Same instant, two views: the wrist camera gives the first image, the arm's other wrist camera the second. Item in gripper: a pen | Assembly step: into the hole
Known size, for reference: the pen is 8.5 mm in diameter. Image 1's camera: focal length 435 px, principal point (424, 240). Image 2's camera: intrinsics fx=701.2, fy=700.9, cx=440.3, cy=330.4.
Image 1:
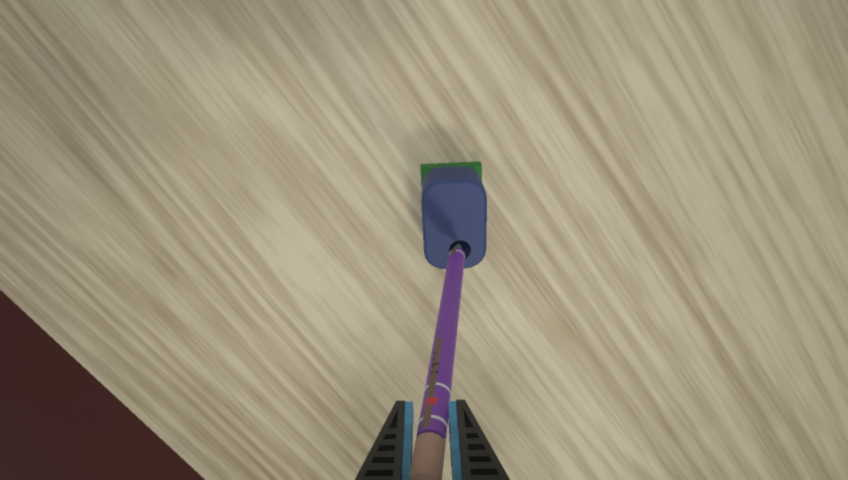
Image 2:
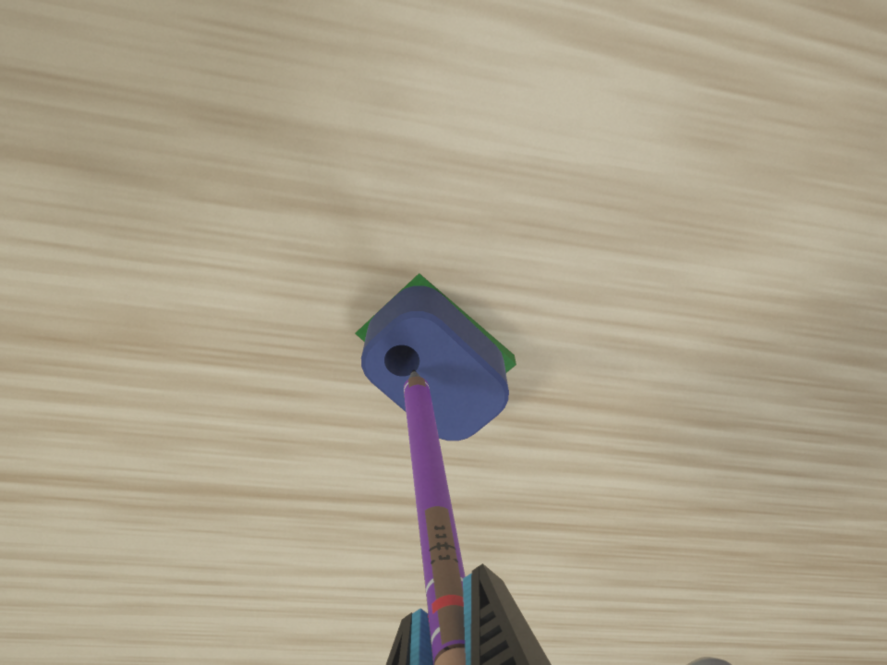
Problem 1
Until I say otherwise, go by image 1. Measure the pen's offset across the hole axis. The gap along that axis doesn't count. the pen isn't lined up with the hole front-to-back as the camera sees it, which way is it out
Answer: forward, toward the camera
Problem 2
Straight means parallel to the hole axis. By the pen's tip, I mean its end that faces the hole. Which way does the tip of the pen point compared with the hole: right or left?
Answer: Right
